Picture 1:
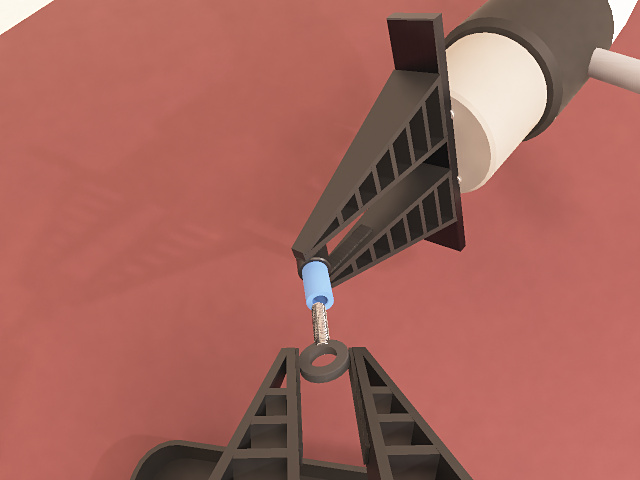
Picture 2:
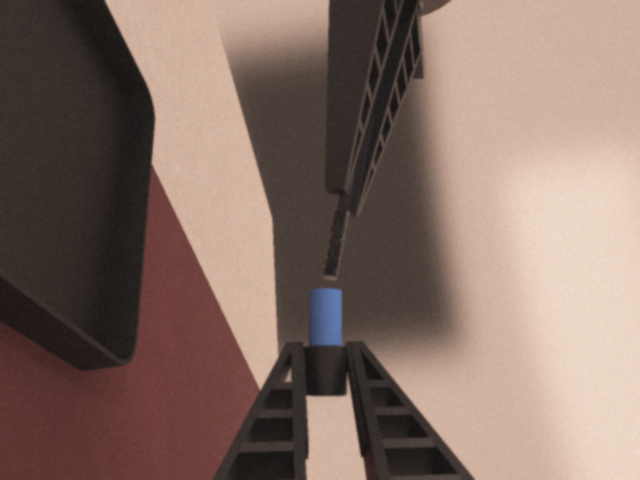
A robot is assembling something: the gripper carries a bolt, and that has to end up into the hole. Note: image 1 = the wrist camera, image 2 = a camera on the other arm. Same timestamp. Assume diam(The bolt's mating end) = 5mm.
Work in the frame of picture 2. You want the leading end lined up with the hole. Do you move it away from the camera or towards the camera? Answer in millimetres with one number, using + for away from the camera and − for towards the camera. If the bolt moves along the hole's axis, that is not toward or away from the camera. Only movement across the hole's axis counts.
-0.8
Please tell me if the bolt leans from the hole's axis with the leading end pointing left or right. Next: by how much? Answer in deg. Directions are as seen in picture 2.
Left, 10.7 degrees
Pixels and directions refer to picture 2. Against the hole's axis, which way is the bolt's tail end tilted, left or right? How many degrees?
Right, 10.7 degrees
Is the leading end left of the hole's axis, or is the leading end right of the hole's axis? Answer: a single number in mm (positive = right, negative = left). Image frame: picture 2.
1.2
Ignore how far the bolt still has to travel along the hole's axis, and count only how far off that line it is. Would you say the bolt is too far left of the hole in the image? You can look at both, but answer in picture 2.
No
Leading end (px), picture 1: (318, 308)
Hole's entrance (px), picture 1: (320, 301)
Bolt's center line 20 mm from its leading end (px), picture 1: (322, 345)
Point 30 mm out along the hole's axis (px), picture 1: (332, 371)
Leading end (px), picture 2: (329, 278)
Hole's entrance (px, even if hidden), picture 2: (325, 290)
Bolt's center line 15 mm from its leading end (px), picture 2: (338, 231)
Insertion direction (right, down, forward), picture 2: [0.00, 0.97, -0.24]
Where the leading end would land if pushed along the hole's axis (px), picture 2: (329, 291)
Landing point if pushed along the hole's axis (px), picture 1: (317, 299)
